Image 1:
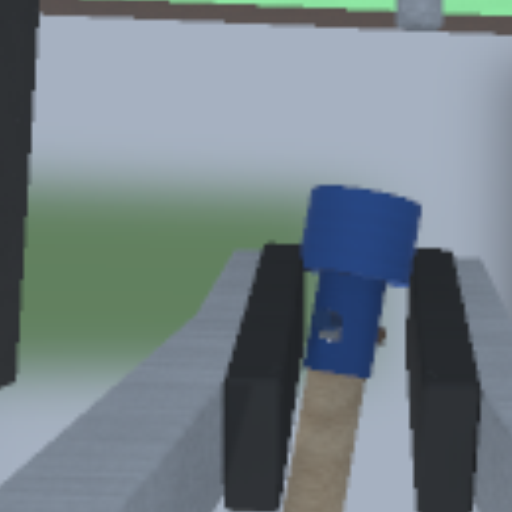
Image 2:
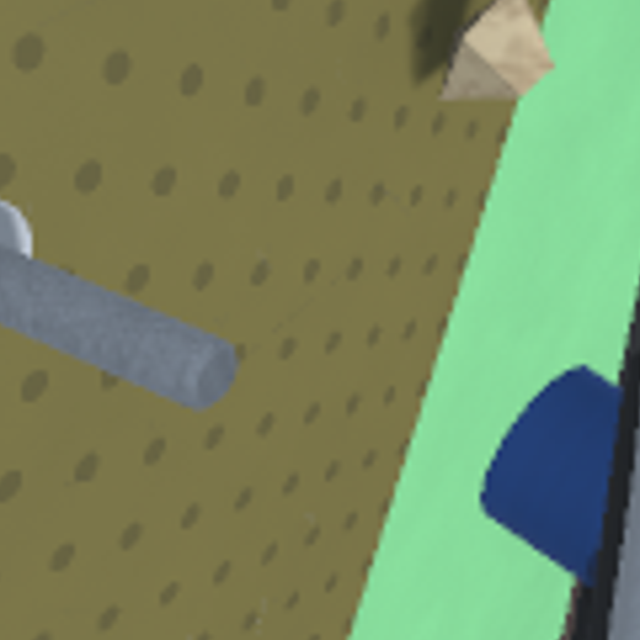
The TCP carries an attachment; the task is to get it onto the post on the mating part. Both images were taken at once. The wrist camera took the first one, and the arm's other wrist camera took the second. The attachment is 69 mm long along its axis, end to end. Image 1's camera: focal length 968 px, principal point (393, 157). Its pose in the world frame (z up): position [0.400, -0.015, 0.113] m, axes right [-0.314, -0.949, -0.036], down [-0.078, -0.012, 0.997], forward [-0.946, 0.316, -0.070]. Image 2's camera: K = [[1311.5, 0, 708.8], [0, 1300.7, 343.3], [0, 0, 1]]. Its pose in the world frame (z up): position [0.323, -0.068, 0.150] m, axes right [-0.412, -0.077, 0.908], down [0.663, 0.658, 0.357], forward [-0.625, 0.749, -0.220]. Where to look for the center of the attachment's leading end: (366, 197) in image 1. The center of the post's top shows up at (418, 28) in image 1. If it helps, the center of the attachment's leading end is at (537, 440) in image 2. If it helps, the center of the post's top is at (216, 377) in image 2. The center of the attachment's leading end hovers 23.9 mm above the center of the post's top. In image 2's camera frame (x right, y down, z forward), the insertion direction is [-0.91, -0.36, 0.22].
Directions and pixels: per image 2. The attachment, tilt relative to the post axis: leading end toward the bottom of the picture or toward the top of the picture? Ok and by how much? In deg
Up, 10.3 degrees
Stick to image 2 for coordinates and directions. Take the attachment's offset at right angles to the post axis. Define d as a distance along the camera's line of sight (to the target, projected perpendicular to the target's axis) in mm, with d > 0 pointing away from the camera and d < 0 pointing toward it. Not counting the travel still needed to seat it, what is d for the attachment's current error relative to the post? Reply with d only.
18.5
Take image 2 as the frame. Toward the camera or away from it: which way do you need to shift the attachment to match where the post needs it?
Toward
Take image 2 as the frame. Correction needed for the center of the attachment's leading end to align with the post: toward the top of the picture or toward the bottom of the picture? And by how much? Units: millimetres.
Down, 6.4 mm
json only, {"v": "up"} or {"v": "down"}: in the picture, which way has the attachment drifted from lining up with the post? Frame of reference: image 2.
{"v": "up"}
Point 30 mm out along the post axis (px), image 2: (509, 505)
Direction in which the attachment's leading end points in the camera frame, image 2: [-0.82, -0.51, 0.26]
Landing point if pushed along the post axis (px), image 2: (335, 355)
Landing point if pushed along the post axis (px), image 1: (372, 49)
